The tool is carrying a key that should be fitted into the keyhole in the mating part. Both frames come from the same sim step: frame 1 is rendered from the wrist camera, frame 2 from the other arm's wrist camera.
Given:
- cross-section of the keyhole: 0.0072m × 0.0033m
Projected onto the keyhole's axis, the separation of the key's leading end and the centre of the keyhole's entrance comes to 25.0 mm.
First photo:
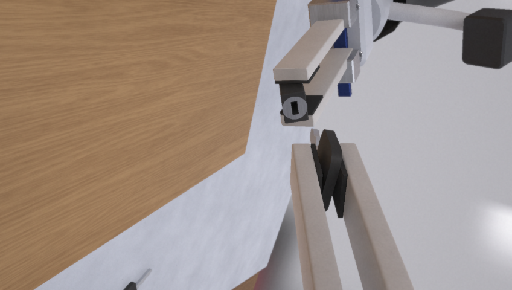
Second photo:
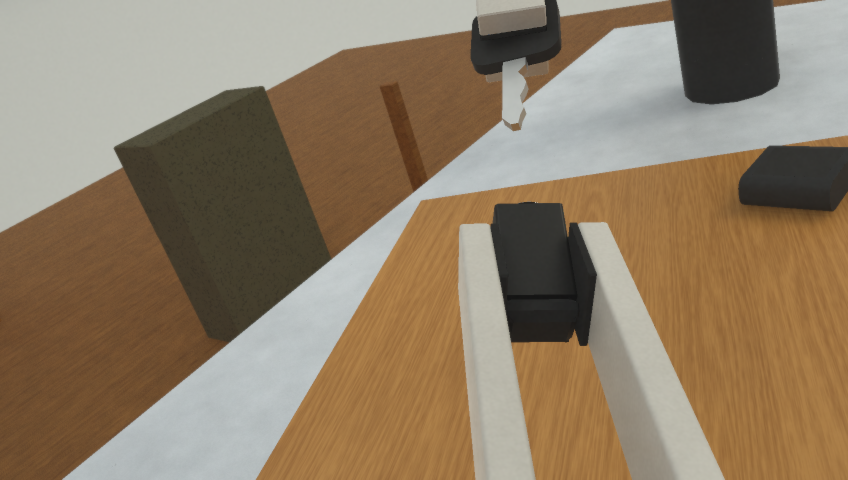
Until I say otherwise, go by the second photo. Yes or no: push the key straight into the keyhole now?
No. Swing the key's tail end 5° left, pivoting on its tip. Roll it 20° counterclockwise, as seen from its tail end. Move the key 6.6 mm to the far side. Then slide it straight in.
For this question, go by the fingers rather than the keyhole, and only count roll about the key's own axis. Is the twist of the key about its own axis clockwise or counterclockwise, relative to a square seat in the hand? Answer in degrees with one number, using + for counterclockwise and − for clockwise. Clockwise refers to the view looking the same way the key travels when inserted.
-10
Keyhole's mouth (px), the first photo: (294, 108)
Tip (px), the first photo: (313, 130)
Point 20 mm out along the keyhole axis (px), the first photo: (298, 126)
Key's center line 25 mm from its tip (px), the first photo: (320, 154)
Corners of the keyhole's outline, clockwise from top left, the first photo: (290, 102), (297, 101), (298, 114), (292, 115)
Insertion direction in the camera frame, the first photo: [0.00, -0.49, 0.87]
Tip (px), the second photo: (515, 127)
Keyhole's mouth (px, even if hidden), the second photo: (525, 218)
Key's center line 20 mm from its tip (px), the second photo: (515, 75)
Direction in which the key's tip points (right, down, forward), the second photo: [-0.07, 0.80, -0.60]
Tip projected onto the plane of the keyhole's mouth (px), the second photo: (525, 201)
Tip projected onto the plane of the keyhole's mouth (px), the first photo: (307, 107)
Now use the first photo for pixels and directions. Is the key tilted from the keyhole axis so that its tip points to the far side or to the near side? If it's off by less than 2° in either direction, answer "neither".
Far side
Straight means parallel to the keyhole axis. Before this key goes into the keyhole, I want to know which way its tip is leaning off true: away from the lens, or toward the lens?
Away from the lens
